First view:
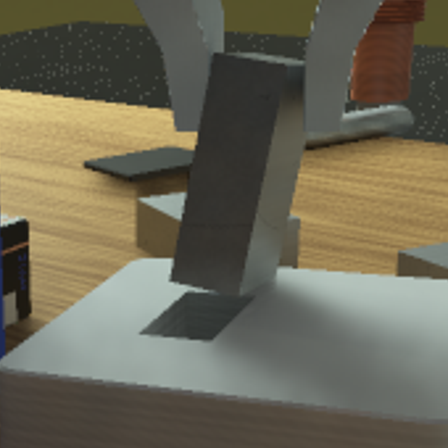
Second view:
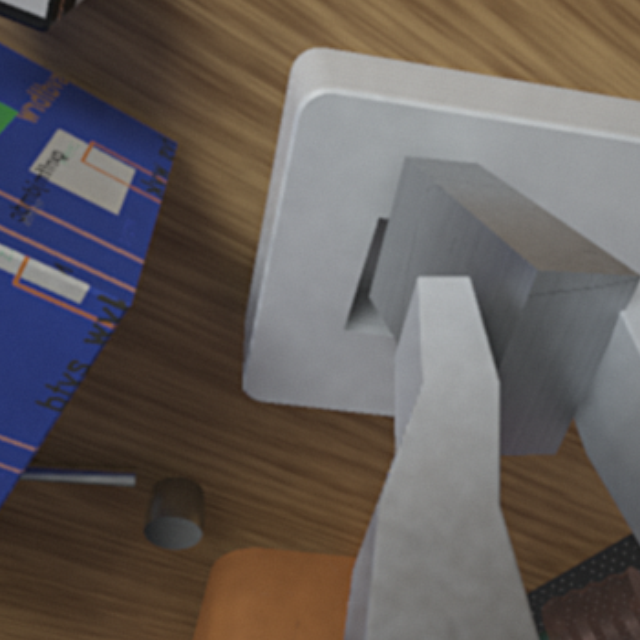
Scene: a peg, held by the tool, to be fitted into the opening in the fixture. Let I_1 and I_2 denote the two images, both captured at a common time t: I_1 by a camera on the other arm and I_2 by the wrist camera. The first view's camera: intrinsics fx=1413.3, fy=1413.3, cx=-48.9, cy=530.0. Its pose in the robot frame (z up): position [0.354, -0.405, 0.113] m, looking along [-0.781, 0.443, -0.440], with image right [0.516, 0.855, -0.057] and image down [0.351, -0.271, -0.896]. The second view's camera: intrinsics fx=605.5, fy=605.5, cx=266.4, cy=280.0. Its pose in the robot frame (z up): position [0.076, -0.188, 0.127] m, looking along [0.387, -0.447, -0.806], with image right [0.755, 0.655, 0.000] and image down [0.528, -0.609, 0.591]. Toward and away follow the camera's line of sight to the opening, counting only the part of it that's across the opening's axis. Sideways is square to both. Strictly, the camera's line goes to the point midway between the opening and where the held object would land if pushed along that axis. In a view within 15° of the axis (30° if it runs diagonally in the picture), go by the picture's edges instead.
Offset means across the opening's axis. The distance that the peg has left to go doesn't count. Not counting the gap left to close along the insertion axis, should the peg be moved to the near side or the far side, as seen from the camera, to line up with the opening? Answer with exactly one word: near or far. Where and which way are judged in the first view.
near
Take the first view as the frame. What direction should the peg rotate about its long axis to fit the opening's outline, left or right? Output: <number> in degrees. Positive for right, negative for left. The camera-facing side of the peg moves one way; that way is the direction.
0
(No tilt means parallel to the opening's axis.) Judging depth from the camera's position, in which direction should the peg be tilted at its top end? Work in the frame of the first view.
Toward the camera's position
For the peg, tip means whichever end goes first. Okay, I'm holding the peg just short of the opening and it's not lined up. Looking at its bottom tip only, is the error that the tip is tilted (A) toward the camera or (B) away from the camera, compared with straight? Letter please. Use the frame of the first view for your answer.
A
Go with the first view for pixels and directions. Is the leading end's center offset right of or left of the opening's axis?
right
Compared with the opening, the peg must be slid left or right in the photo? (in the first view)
Left
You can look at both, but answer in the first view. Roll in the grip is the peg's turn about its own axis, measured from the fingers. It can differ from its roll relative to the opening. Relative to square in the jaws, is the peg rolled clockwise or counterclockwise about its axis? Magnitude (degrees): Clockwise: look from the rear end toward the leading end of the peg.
clockwise, 8°
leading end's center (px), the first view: (224, 279)
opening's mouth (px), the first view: (198, 315)
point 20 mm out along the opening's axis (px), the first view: (200, 214)
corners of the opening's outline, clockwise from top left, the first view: (137, 334), (187, 291), (255, 297), (210, 341)
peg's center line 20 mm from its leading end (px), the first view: (244, 181)
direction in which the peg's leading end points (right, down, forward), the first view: [-0.13, 0.92, 0.38]
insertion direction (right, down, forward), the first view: [0.06, 0.90, 0.44]
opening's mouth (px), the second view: (393, 282)
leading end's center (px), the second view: (420, 233)
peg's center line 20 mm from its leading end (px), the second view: (467, 283)
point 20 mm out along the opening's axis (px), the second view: (412, 347)
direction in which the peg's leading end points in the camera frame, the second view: [-0.16, -0.48, 0.86]
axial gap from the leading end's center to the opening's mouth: 3.2 mm
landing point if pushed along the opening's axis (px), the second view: (417, 224)
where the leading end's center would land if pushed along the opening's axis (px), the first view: (223, 294)
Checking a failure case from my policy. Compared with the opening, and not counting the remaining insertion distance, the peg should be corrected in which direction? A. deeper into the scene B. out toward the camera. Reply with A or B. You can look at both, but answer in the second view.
A
